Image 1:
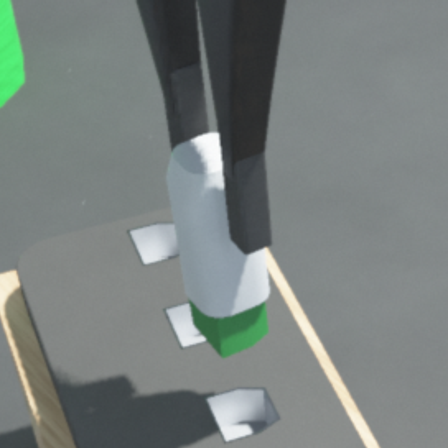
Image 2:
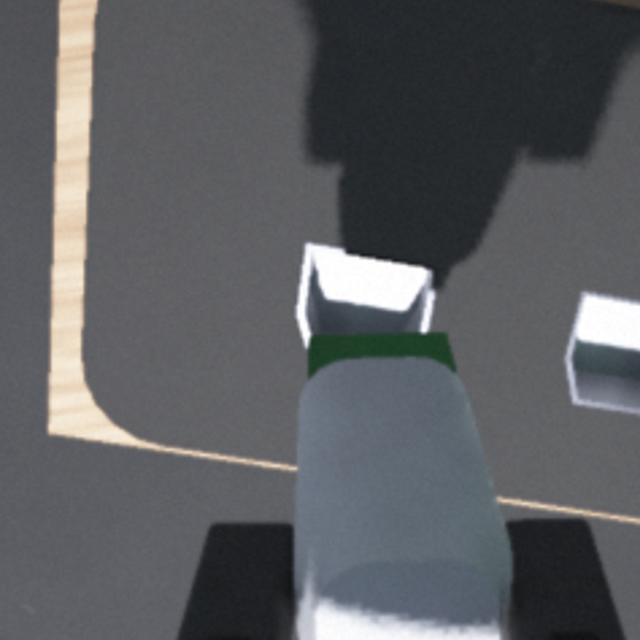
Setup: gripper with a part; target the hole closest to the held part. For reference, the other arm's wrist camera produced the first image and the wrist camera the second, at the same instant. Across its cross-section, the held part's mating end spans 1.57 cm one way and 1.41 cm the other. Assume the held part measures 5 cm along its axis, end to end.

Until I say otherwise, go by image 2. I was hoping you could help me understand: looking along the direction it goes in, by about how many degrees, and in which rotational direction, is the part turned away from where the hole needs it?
10° counterclockwise

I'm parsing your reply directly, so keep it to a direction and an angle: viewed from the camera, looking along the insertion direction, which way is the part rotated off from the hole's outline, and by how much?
counterclockwise 10°

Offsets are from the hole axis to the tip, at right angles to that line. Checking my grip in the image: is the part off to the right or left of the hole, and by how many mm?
Right, 2 mm

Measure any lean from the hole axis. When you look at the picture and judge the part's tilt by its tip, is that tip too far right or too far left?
The tip is too far left.

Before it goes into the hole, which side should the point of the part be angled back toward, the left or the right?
It should be angled back toward the right.
